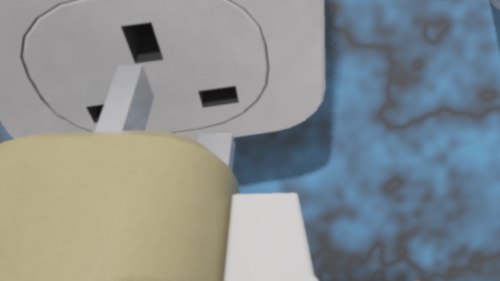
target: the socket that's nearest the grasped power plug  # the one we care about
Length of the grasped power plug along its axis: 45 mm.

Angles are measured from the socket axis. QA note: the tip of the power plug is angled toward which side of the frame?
Right
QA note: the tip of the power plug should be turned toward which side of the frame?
Left
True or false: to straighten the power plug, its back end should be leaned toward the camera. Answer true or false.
true
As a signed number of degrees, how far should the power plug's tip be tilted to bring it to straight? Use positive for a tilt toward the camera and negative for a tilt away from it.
-2.9°
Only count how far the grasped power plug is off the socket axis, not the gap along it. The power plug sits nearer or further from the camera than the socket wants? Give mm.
Further, 1 mm.
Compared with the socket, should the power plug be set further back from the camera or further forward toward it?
Further forward
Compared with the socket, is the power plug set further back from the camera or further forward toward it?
Further back
